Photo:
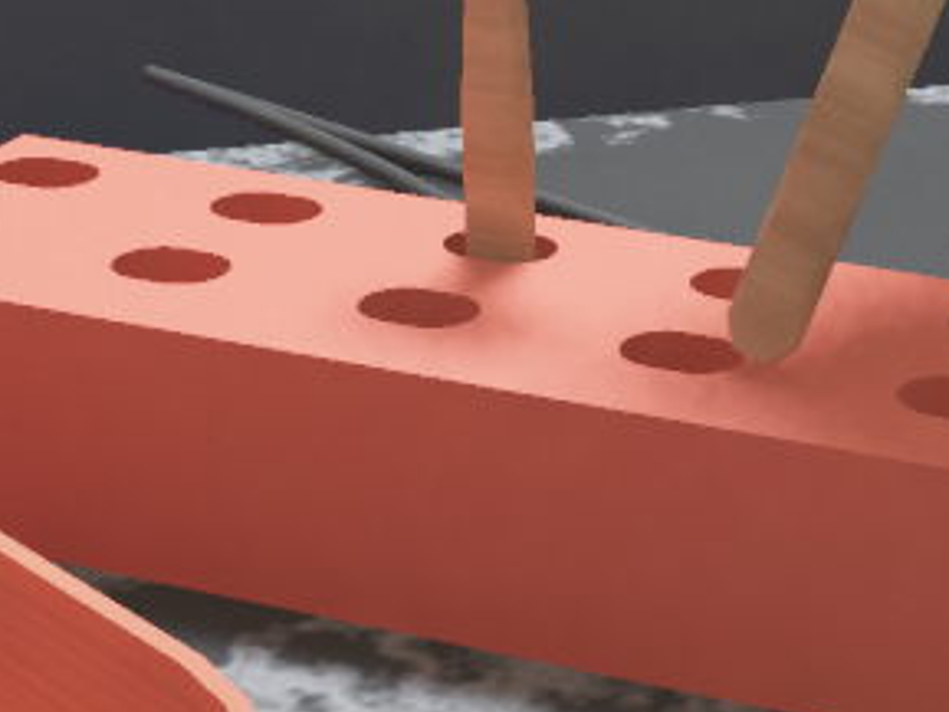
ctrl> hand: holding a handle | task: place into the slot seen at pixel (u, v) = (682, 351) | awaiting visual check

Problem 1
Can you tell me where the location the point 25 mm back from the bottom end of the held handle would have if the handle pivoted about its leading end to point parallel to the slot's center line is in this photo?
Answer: (758, 187)

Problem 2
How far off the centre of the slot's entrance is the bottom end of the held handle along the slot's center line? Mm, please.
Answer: 2.4 mm

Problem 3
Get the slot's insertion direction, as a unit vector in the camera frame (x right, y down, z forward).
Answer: [-0.05, 0.88, 0.47]

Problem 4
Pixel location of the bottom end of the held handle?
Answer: (753, 353)

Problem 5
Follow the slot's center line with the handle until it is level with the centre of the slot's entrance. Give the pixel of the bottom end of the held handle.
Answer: (752, 369)

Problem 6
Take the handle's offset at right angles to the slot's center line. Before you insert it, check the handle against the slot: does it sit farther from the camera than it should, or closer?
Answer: Closer

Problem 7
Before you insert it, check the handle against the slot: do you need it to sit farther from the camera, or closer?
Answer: Farther

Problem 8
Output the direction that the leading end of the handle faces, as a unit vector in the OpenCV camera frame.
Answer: [-0.38, 0.86, 0.35]

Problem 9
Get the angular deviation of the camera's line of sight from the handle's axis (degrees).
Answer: 73°

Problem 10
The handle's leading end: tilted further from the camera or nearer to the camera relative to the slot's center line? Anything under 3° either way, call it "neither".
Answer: nearer

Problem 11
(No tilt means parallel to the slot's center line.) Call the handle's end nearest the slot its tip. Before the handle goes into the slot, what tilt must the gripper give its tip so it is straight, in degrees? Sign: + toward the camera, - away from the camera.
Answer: -5°

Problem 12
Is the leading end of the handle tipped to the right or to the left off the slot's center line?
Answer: left
